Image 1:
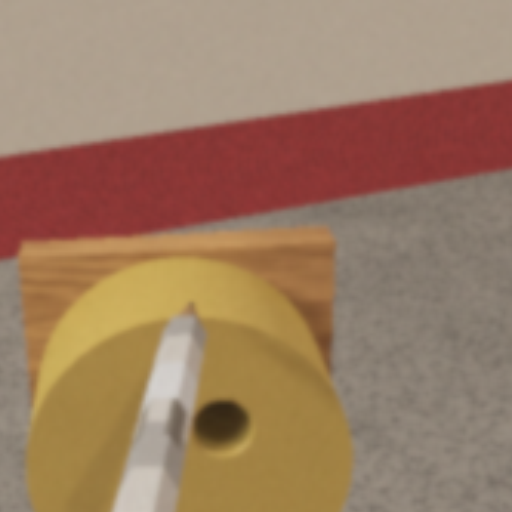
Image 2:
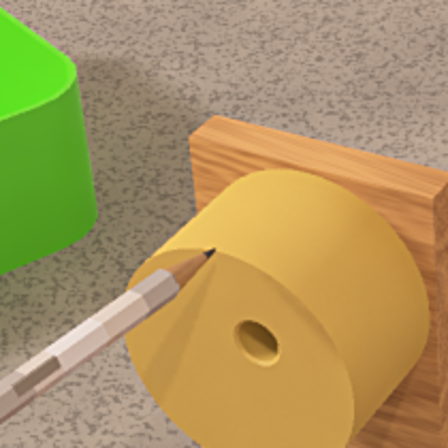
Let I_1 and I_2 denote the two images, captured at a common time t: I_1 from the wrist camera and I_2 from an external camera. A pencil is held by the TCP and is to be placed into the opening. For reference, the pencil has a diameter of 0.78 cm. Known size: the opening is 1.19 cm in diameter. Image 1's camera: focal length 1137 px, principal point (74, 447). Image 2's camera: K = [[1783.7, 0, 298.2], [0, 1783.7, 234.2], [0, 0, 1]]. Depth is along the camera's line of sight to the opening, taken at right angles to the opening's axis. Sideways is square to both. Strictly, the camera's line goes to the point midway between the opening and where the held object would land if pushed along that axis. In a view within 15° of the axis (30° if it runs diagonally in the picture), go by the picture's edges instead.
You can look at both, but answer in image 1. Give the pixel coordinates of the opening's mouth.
(222, 428)

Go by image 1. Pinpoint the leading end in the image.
(191, 303)

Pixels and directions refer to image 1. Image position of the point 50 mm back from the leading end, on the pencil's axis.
(168, 405)

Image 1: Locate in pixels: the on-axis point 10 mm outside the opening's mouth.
(226, 450)

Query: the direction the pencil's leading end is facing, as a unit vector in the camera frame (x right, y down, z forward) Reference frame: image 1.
[0.16, -0.42, 0.89]

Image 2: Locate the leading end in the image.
(215, 249)

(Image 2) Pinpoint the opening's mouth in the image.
(256, 343)

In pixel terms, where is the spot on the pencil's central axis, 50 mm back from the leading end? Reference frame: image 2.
(68, 354)

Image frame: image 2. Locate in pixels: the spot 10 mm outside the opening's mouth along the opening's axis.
(235, 365)

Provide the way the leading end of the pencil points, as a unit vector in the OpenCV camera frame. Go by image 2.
[0.61, -0.45, 0.65]

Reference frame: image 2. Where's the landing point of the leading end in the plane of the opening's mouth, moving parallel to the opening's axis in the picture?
(225, 239)

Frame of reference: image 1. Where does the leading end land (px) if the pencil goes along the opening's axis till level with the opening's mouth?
(190, 296)

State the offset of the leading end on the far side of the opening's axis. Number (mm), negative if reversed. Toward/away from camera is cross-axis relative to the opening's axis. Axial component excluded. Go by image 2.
-19

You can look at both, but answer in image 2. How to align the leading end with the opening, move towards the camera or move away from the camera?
Away

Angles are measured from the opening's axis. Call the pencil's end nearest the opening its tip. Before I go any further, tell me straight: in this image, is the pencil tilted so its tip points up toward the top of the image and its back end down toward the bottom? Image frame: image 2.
No

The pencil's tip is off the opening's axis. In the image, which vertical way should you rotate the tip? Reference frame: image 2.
Up

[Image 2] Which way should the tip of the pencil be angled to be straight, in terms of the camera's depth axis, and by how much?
Away from the camera, 4°

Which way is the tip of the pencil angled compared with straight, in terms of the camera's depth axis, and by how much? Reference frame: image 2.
Toward the camera, 4°

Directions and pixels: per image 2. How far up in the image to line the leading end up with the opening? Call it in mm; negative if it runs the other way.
-23

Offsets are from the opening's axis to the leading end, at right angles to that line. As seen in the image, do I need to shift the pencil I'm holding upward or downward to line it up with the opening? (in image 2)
downward

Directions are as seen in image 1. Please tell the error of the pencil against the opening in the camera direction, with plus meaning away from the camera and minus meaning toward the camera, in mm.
-30 mm

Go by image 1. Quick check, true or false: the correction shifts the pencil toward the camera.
False
